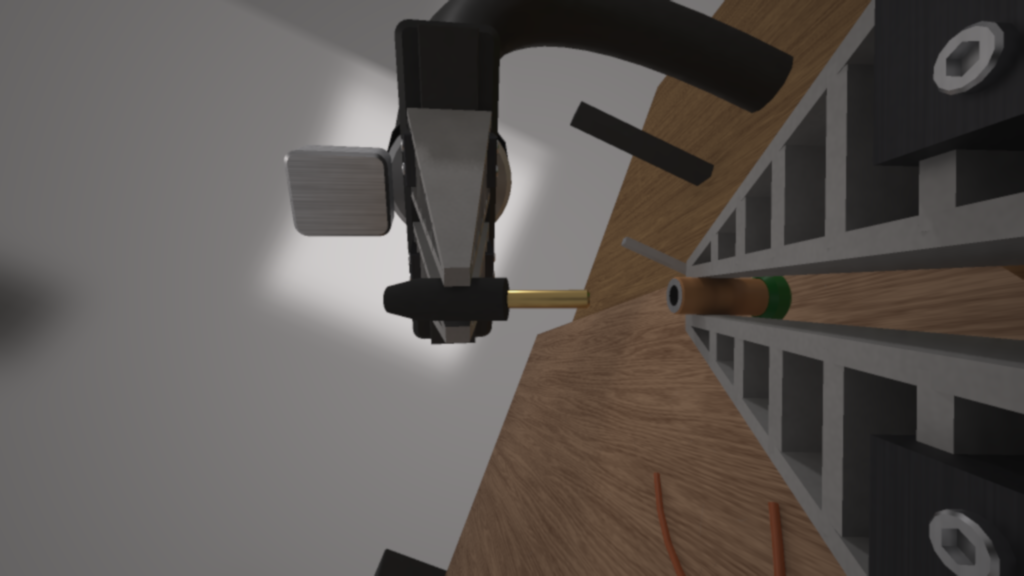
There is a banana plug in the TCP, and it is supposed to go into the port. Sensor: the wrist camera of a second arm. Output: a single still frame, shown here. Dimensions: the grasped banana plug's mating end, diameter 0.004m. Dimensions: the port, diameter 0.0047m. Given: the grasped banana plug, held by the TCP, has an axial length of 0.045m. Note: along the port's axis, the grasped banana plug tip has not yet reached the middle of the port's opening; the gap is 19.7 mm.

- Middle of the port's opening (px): [674, 295]
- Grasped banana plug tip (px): [589, 299]
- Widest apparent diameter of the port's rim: 21 px
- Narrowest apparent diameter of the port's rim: 9 px
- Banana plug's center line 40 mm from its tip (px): [411, 299]
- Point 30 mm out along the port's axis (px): [539, 292]
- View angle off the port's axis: 65°
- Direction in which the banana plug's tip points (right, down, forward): [0.99, -0.01, -0.16]
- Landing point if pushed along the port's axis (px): [679, 300]
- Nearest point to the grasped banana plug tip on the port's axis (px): [586, 293]
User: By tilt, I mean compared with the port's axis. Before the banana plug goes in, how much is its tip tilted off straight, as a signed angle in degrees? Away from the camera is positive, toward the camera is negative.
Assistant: -13°
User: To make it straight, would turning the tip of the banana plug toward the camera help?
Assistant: No
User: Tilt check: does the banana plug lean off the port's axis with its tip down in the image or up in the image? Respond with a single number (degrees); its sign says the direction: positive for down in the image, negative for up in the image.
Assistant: -1
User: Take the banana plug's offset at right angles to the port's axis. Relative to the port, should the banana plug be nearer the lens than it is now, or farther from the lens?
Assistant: Farther
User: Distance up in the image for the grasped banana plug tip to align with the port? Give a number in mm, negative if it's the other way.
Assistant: 1.1
